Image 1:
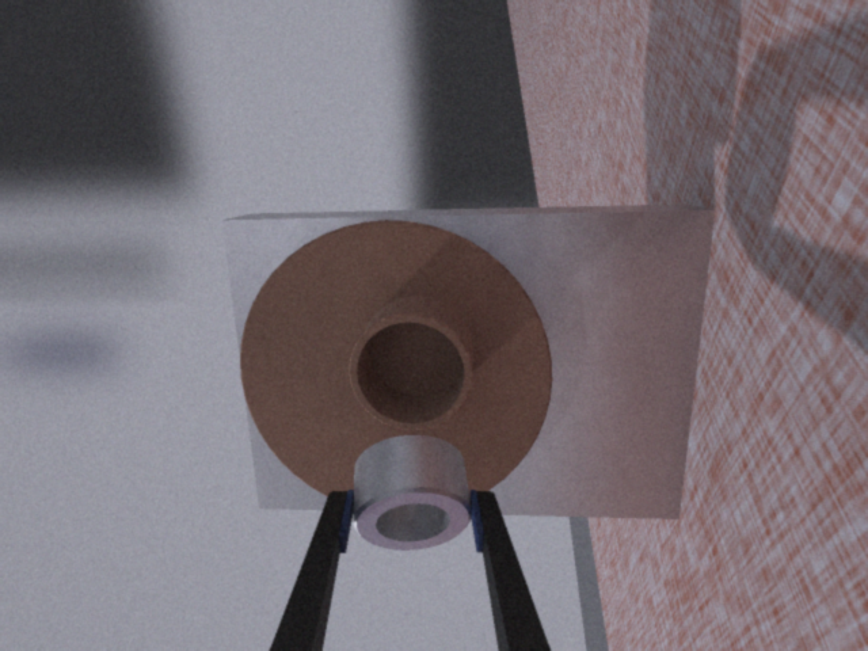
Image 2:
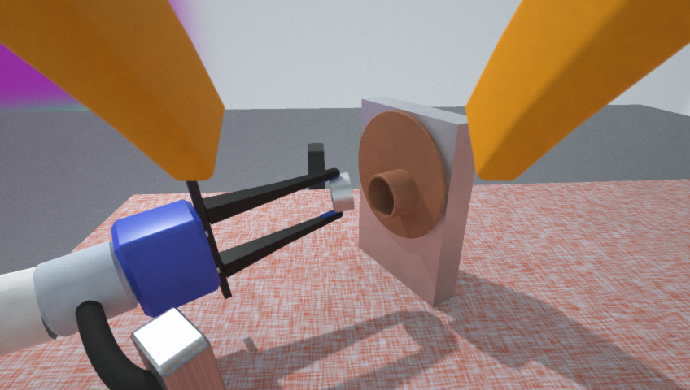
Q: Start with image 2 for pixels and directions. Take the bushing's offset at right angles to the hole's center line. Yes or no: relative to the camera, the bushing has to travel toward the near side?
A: Yes

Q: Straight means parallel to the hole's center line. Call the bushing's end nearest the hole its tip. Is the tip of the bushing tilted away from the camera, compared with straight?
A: No

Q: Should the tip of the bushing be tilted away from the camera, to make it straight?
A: Yes

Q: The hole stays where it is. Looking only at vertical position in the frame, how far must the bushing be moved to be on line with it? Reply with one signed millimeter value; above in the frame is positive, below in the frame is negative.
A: -13 mm

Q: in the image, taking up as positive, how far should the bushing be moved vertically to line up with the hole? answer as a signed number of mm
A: -13 mm

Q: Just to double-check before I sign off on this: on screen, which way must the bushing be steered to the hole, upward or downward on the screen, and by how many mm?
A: Downward, 13 mm

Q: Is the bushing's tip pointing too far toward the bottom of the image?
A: Yes

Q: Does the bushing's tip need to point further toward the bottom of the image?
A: No
